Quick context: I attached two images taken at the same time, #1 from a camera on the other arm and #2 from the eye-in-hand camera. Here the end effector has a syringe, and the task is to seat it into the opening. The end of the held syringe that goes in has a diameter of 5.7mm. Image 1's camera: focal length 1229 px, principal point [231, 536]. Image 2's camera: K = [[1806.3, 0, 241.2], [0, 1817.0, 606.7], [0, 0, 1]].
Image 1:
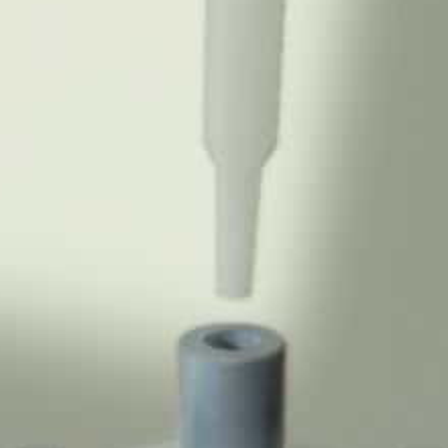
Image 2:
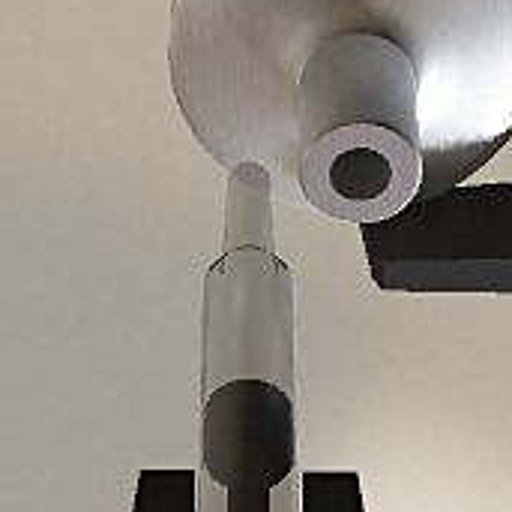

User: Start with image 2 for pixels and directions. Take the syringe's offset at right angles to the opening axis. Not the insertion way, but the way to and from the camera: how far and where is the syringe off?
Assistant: 0.6 mm too close to the camera
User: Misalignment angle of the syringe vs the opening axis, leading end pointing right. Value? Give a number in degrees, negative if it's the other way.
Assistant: -1
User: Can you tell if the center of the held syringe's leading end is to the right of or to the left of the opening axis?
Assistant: Left
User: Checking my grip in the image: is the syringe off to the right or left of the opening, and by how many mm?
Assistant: Left, 11.8 mm
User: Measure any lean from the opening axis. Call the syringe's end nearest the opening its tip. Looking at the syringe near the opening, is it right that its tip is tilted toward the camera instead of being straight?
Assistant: No
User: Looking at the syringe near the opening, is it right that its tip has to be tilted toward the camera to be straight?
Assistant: Yes
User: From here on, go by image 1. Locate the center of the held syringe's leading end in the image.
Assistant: [234, 294]
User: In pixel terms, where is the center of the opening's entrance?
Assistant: [231, 339]
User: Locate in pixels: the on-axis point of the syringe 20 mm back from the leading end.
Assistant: [240, 131]
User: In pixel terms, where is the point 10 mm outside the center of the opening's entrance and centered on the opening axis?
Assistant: [231, 257]
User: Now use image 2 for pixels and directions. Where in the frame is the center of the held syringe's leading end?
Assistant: [249, 180]
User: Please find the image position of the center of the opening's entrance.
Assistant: [360, 174]
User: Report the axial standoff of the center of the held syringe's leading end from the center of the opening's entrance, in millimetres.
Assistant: 1.7
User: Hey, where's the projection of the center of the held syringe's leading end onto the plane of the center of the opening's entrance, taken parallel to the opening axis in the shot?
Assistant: [249, 170]
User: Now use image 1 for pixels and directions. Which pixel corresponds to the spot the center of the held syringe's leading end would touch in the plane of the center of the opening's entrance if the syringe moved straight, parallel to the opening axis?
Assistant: [234, 307]
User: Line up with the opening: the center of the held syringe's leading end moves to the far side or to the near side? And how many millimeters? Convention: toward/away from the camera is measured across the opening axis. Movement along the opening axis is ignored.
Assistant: 11.9 mm to the near side
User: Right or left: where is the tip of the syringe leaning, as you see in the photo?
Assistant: left
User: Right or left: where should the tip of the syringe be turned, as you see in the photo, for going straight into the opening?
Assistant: right
